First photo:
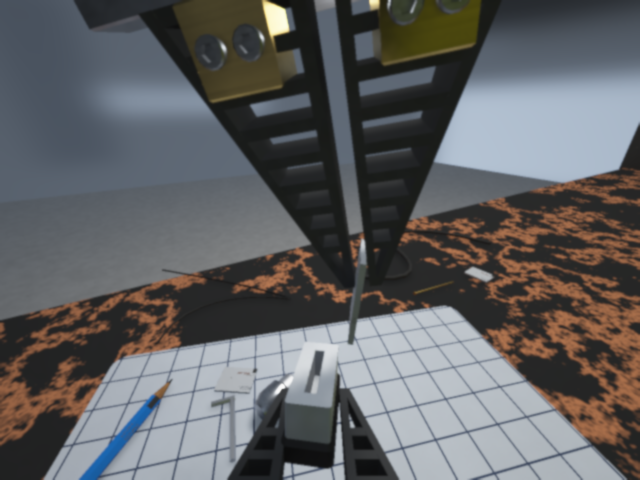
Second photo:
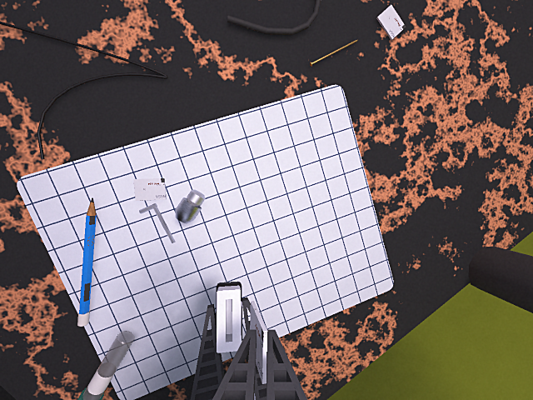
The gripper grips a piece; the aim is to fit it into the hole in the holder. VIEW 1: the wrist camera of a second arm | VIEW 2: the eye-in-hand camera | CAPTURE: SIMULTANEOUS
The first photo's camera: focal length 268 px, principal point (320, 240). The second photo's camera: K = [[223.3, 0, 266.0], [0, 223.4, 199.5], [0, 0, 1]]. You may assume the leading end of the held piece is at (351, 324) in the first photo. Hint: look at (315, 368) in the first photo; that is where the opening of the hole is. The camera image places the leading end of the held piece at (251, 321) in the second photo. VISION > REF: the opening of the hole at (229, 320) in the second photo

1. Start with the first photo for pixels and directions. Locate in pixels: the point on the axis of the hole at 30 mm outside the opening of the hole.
(317, 298)

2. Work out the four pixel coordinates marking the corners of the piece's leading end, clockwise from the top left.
(350, 306), (355, 307), (353, 345), (347, 344)

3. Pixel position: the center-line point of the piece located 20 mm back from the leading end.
(358, 280)

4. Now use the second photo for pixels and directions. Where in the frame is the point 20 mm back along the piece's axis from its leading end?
(259, 341)

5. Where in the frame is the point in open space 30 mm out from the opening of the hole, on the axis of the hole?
(228, 339)

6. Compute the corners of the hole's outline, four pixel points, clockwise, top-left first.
(225, 299), (232, 299), (232, 341), (225, 342)

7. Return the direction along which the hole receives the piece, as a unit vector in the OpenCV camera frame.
[-0.16, 0.18, 0.97]

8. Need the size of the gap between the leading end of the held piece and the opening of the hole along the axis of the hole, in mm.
18.3

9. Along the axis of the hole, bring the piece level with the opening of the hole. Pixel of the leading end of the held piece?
(249, 311)

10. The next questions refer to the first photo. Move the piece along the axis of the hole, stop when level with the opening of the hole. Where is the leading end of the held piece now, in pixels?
(349, 365)

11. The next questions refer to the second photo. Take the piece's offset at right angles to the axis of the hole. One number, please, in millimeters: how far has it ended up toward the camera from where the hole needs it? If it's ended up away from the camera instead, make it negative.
+2.9 mm

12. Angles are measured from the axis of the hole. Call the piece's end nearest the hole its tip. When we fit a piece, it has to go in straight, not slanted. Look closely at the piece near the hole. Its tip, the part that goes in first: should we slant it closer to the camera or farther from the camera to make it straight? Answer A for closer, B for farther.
B

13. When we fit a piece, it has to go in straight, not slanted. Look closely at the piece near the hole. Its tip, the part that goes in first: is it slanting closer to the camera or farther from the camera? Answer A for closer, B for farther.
A

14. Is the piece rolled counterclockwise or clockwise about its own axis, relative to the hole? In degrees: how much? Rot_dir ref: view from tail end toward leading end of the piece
1° clockwise

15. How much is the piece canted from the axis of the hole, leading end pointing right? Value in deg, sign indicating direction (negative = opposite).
-4

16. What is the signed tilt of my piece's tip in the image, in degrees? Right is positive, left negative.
-4°

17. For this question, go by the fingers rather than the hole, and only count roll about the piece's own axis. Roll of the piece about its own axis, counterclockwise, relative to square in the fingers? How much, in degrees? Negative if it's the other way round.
-1

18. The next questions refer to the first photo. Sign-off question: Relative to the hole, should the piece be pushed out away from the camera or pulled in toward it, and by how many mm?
In toward the camera, 3.5 mm
